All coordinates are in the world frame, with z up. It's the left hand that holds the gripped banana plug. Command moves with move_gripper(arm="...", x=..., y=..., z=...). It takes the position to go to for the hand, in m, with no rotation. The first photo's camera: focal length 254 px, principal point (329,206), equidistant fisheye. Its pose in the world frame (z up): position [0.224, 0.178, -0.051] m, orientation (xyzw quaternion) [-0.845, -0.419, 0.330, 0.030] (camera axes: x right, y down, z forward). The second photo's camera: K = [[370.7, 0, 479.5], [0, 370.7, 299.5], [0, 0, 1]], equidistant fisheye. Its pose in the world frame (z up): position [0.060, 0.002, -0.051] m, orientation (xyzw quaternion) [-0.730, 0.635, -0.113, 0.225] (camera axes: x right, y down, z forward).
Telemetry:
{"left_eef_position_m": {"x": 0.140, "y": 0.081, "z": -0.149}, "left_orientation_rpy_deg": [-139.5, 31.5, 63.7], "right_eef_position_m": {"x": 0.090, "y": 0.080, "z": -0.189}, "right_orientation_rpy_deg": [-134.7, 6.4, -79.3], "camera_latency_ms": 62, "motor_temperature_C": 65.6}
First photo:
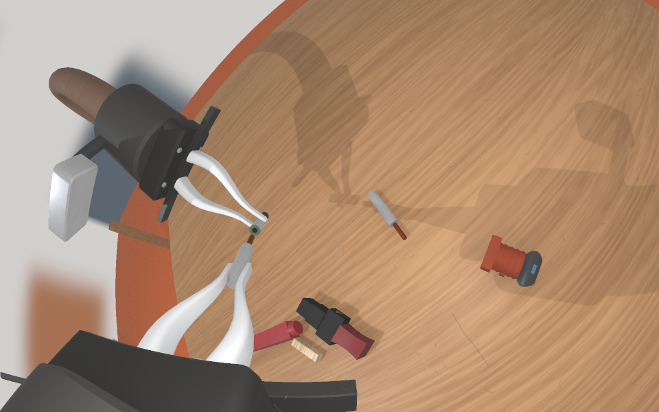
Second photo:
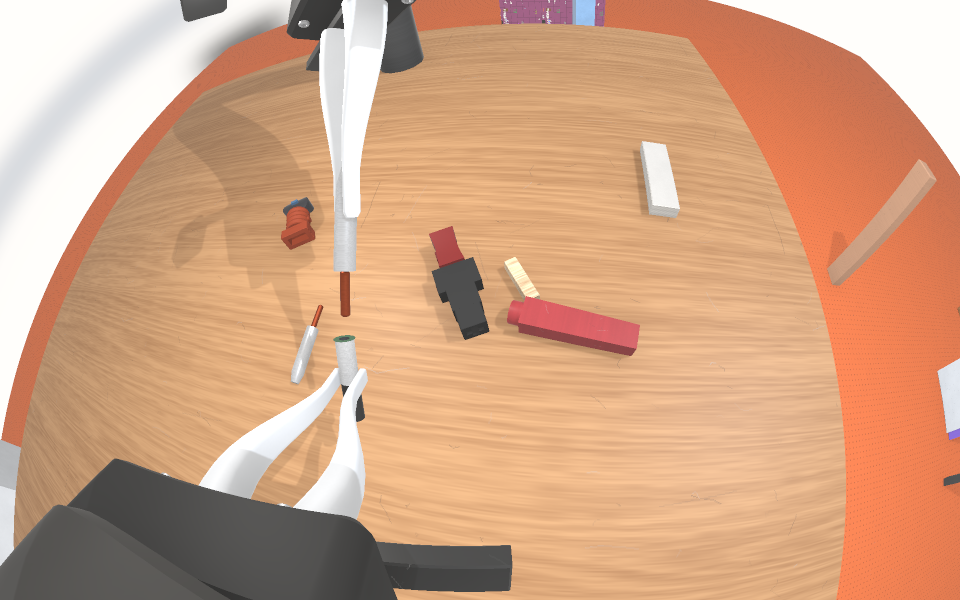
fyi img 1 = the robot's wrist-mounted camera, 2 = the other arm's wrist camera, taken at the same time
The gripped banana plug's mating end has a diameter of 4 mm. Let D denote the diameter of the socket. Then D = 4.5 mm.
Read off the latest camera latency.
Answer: 62 ms
